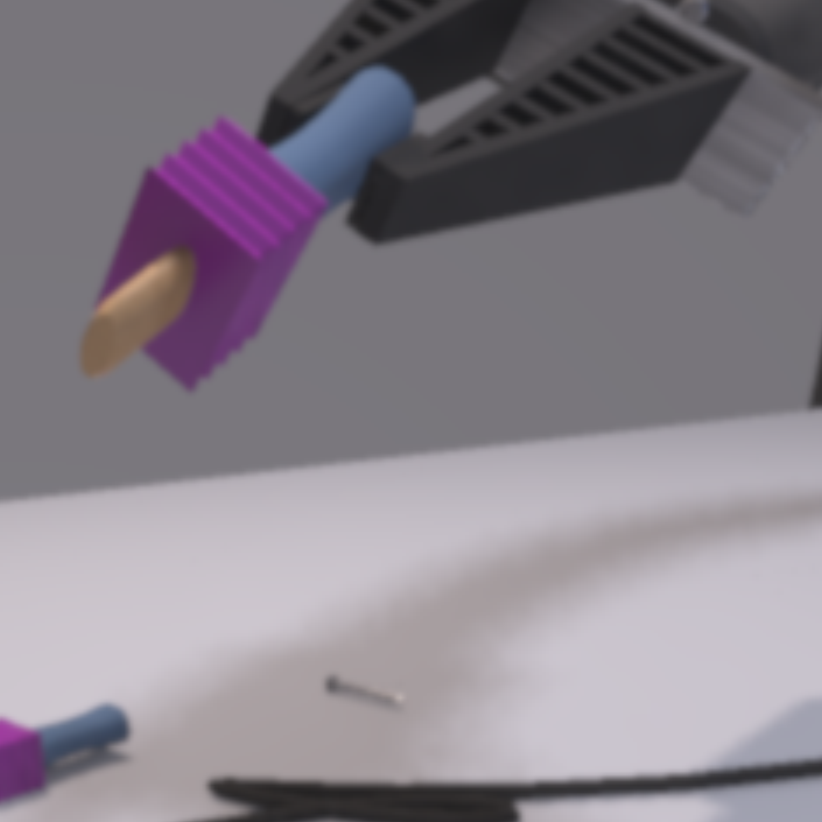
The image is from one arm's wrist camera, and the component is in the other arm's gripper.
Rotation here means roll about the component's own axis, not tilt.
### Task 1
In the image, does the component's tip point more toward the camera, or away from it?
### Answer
Toward

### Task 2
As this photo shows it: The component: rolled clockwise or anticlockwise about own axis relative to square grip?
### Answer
Clockwise

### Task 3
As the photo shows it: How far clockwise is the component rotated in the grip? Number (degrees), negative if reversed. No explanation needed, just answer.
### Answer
8.9

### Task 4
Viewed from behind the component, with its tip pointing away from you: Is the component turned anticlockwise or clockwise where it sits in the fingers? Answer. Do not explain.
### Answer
Anticlockwise
